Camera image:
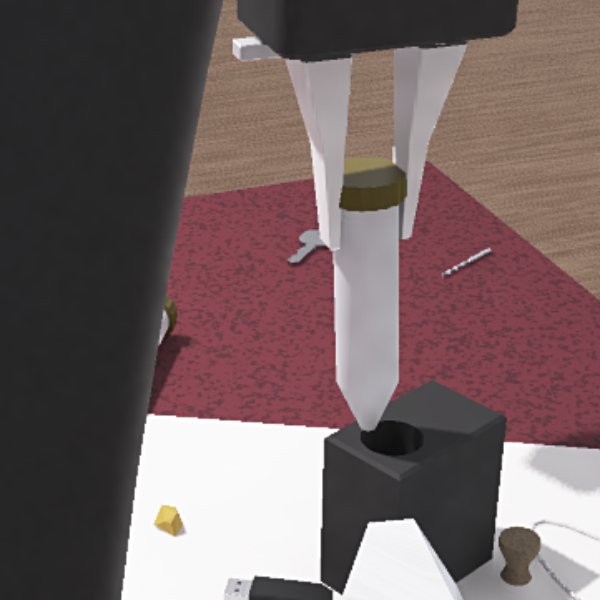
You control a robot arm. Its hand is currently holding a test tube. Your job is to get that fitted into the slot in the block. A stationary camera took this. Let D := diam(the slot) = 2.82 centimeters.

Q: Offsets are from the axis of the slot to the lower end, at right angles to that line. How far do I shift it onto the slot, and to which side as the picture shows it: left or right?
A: 10.7 mm to the right
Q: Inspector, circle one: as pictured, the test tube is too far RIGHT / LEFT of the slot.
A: Left
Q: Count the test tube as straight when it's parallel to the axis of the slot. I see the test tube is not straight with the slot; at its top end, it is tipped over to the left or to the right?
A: It is tipped to the left.
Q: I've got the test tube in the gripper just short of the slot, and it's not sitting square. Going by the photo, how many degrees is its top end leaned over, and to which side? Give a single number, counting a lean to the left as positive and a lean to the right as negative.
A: 3°
